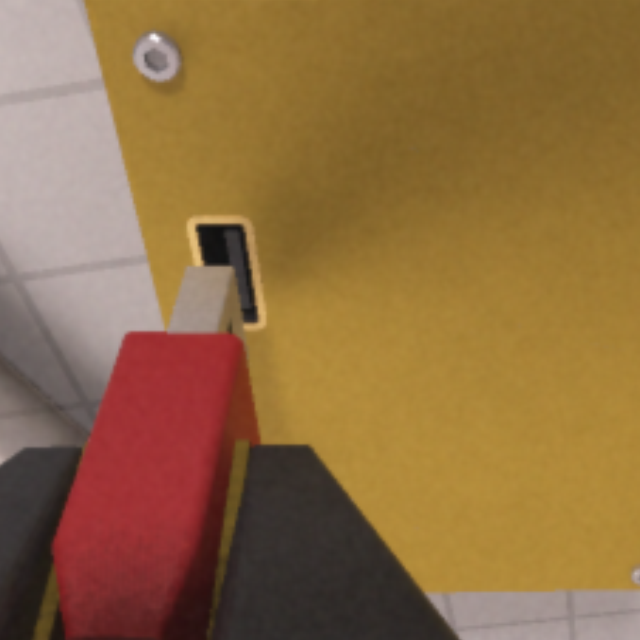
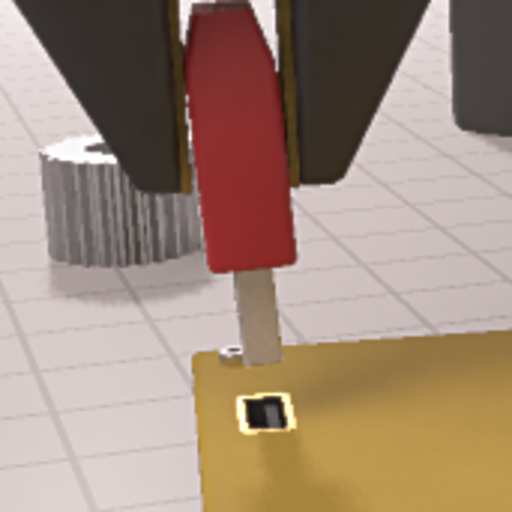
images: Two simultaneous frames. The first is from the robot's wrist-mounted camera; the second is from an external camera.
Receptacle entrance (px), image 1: (228, 275)
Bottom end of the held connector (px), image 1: (220, 316)
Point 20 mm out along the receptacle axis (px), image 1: (205, 410)
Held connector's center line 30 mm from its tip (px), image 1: (159, 555)
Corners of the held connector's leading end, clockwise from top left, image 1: (186, 263), (234, 264), (250, 364), (206, 363)
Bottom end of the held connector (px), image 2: (261, 351)
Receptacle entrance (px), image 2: (265, 412)
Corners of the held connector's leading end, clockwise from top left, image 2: (240, 339), (277, 335), (283, 363), (245, 368)
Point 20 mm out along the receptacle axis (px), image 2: (255, 252)
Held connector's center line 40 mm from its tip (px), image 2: (223, 17)
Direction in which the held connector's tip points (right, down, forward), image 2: [0.07, 0.95, 0.31]
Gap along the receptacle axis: 8 mm
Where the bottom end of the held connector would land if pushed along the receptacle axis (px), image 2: (265, 411)
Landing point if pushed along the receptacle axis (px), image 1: (228, 269)

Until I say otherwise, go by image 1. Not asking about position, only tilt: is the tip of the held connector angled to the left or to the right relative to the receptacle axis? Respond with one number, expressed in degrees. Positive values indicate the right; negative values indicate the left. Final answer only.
3

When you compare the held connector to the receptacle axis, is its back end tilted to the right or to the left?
Left

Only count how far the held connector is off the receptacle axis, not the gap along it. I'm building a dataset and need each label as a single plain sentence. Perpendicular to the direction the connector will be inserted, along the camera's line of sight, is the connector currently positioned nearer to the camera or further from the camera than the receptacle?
It is positioned nearer to the camera.

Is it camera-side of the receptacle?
Yes.

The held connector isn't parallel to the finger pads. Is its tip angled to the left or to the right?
Right

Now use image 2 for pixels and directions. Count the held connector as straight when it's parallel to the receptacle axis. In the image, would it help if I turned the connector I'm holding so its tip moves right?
No

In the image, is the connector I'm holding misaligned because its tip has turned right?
Yes
